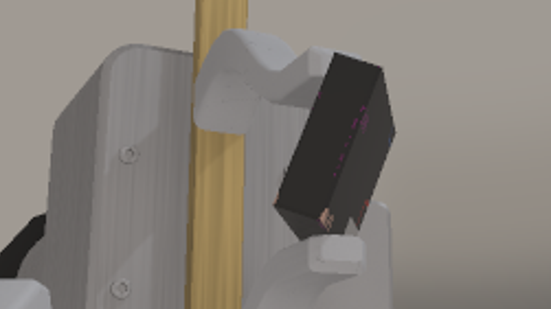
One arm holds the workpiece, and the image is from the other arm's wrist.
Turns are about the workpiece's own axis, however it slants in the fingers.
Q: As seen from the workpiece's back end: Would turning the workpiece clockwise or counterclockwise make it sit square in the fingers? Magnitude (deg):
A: 21° clockwise

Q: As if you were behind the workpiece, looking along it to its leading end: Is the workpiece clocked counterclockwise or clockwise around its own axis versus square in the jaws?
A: counterclockwise
